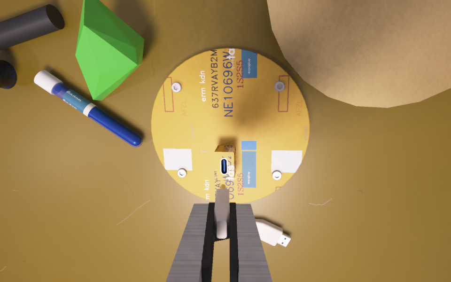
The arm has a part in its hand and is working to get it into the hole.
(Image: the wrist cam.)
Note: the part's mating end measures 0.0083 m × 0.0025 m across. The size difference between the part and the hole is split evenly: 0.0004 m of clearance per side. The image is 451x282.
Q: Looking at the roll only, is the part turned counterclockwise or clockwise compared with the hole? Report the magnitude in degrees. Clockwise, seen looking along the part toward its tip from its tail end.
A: clockwise, 1 degree
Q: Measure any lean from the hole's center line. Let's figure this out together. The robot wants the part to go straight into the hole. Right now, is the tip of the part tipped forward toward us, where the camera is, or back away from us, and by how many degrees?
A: Forward toward us, 2 degrees.
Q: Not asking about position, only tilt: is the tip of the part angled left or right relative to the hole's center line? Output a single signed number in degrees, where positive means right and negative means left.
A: -7
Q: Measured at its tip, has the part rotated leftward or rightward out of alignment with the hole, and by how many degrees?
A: Leftward, 7°
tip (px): [223, 192]
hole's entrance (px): [224, 166]
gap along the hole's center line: 32.1 mm
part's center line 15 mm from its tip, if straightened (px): [218, 208]
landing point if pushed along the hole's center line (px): [230, 166]
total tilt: 7 degrees
